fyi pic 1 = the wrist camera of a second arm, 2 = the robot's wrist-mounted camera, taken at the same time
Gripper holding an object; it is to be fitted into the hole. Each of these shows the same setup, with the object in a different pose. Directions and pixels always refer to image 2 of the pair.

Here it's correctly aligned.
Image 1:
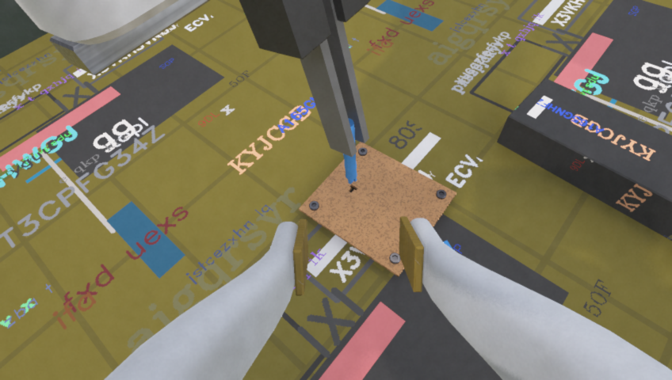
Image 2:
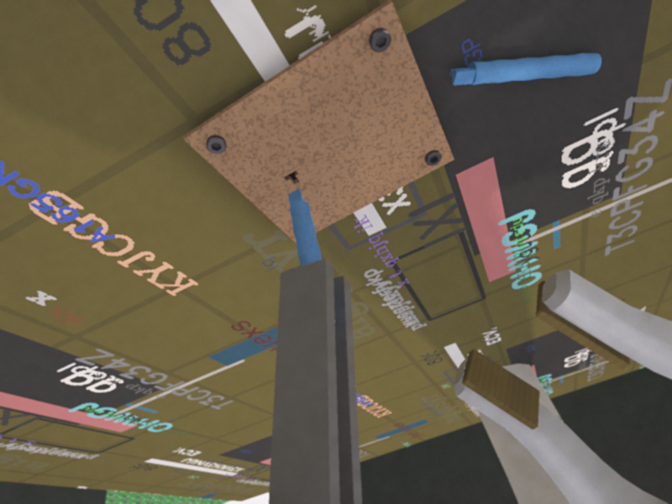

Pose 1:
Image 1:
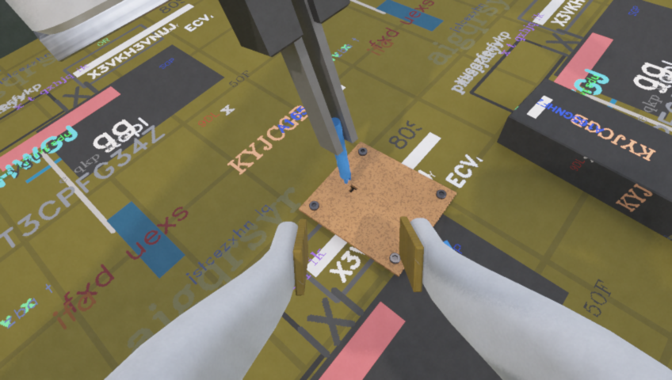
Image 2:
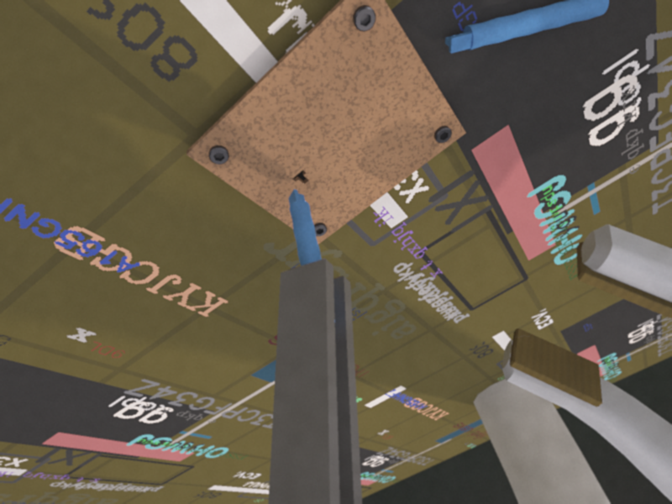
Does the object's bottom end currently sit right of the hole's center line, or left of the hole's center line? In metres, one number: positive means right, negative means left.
-0.003
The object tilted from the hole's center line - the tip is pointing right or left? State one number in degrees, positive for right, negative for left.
4
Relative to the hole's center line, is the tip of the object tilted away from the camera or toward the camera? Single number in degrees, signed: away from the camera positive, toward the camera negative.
-3
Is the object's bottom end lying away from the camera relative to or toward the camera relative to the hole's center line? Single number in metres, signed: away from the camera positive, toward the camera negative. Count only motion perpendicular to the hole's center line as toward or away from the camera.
0.001
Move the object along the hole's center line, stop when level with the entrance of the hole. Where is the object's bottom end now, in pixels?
(293, 185)

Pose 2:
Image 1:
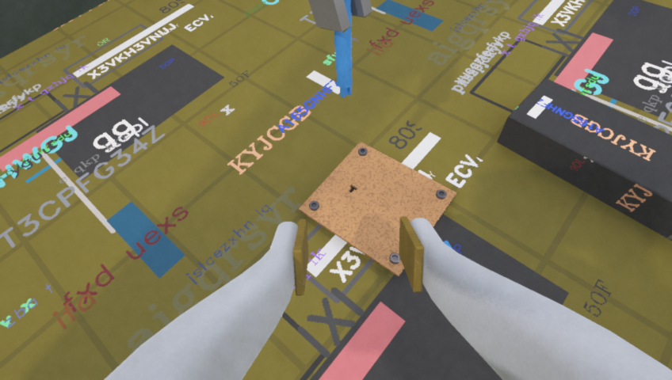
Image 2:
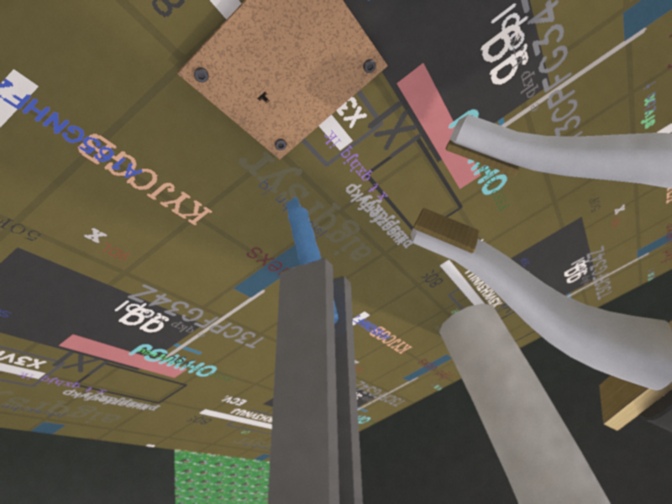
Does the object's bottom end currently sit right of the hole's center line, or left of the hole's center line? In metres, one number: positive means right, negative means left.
-0.001
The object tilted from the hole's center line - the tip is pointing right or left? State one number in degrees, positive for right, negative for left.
1
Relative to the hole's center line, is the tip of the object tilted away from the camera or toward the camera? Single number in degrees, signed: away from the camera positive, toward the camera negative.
3
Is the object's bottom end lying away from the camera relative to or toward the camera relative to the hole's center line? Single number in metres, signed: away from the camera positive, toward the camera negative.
0.000
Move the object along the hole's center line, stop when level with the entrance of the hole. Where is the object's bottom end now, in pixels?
(261, 98)

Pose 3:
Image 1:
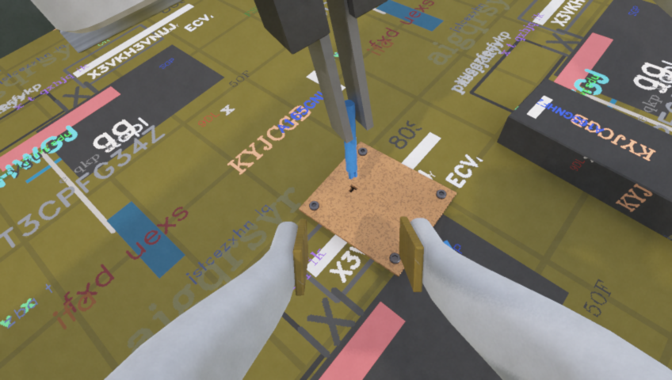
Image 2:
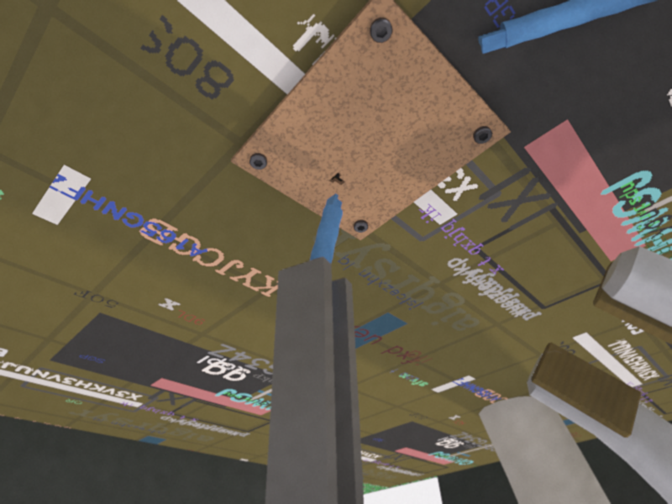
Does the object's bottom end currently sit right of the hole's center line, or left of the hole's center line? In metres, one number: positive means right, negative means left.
-0.001
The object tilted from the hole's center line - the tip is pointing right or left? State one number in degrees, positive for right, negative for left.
12
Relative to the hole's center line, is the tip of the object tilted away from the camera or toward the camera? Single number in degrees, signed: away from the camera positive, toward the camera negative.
2
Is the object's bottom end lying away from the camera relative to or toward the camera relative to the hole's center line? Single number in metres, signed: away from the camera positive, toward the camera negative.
0.000
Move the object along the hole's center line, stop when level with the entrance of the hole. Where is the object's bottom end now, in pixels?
(334, 179)

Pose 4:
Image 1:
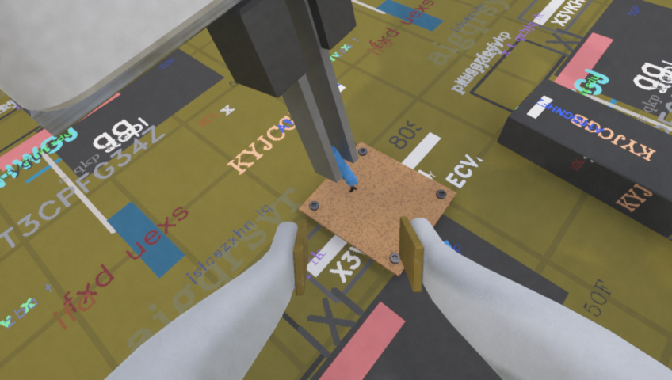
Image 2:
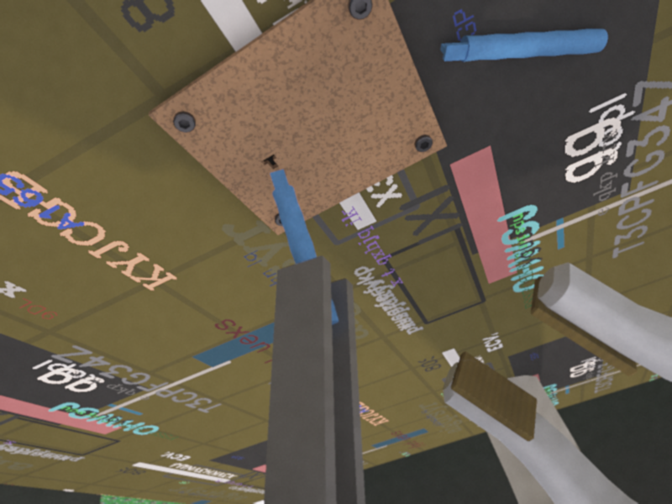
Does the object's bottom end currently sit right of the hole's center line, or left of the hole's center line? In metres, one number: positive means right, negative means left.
0.001
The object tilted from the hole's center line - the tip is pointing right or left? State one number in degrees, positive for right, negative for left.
-9
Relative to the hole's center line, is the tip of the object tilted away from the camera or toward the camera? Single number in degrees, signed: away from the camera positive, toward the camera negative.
-17
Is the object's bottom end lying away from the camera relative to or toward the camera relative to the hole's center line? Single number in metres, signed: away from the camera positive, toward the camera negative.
-0.001
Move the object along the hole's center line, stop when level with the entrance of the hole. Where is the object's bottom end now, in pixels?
(275, 160)

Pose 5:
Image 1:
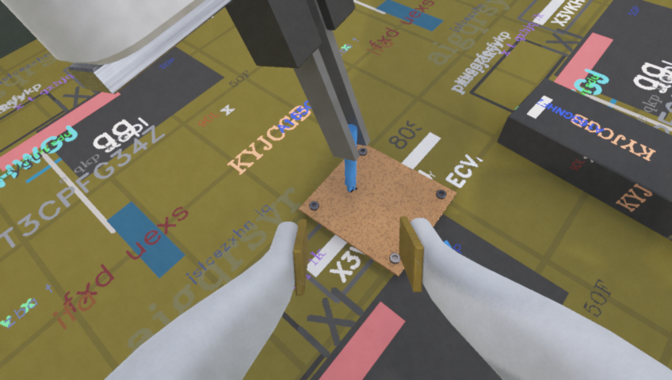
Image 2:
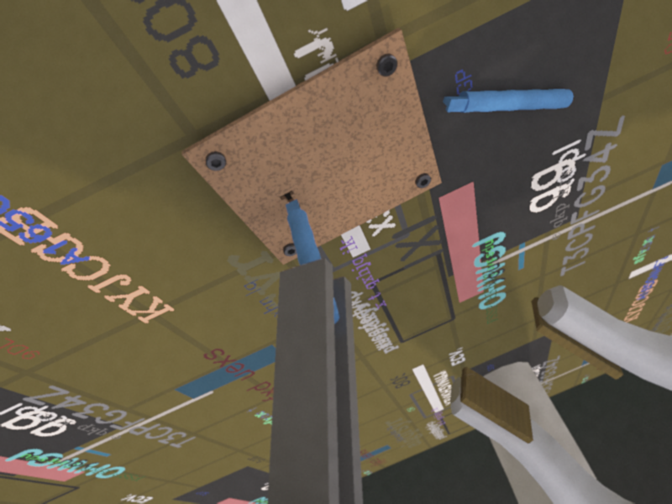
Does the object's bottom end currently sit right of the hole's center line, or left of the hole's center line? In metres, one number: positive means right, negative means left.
0.001
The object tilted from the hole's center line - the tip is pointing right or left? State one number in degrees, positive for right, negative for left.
2
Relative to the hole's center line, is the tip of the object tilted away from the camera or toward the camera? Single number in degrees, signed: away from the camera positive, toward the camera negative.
5
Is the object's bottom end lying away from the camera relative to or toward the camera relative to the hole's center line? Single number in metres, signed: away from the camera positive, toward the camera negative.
0.002
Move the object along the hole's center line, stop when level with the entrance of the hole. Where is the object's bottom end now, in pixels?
(292, 201)
